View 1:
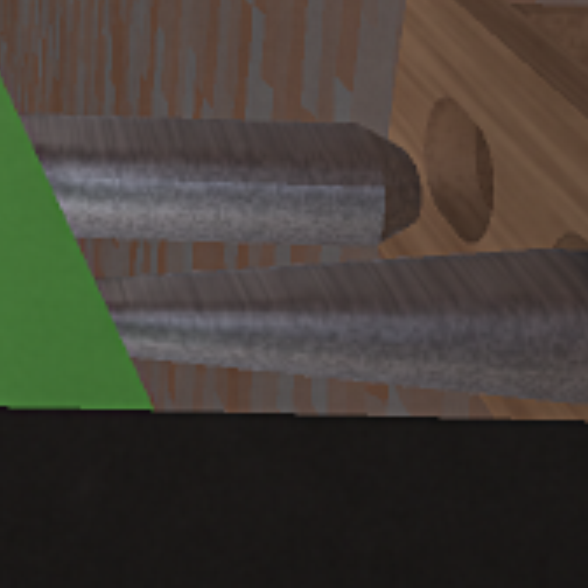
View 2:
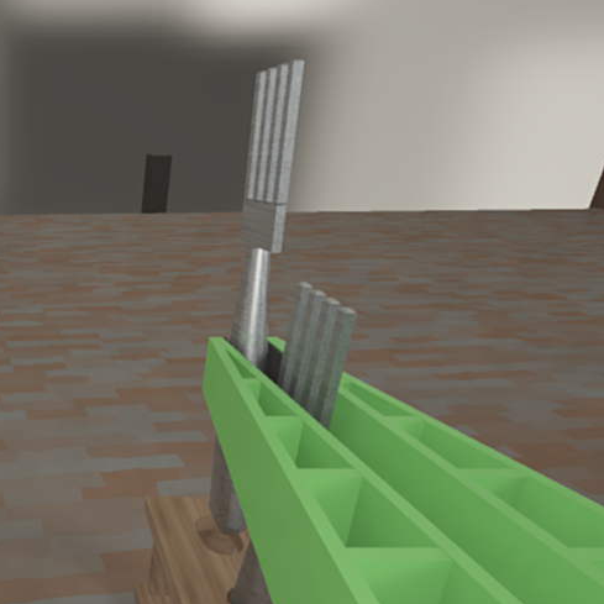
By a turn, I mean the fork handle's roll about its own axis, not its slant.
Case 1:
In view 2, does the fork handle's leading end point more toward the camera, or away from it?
Away
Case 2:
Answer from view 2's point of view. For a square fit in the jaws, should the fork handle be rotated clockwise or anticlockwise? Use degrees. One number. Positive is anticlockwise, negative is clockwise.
0
